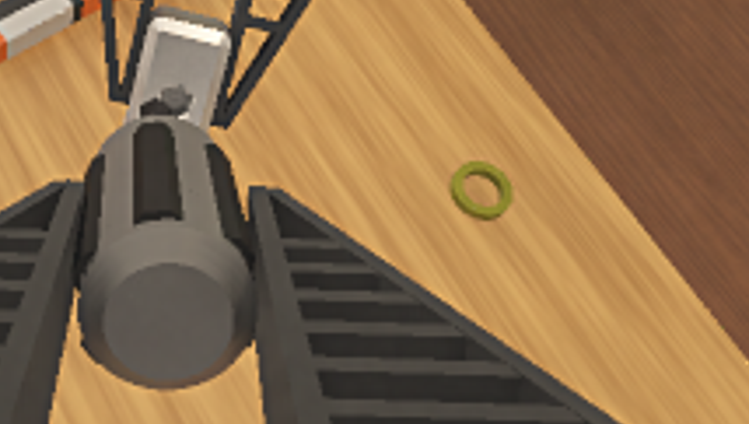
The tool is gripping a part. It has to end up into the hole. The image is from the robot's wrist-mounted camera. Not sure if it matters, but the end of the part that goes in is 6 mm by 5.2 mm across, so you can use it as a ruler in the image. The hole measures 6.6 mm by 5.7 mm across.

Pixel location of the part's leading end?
(154, 112)
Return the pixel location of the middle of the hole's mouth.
(175, 103)
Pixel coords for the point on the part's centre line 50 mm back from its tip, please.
(161, 212)
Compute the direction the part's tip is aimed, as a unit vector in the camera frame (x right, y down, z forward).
[-0.04, -0.33, 0.94]
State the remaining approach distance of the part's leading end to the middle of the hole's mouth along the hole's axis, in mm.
Can't tell exactly from nearly end-on: roughly 13 to 35 mm. A side view would help.
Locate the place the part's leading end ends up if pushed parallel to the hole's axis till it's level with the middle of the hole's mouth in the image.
(156, 91)
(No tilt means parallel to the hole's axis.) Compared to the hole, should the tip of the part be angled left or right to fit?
Right.
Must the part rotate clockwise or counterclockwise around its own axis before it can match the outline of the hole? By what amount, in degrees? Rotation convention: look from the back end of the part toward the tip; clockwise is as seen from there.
Hard to tell from this view: somewhere between 18 degrees clockwise and 10 degrees counterclockwise. A closer look or another angle would help.
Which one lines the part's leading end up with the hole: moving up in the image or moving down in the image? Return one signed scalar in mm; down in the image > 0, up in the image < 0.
2.4
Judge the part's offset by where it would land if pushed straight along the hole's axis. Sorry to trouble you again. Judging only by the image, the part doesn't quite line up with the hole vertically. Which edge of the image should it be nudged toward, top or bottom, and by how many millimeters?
Bottom, 2.4 mm
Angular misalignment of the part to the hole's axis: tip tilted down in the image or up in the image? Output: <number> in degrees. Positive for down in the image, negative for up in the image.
-1
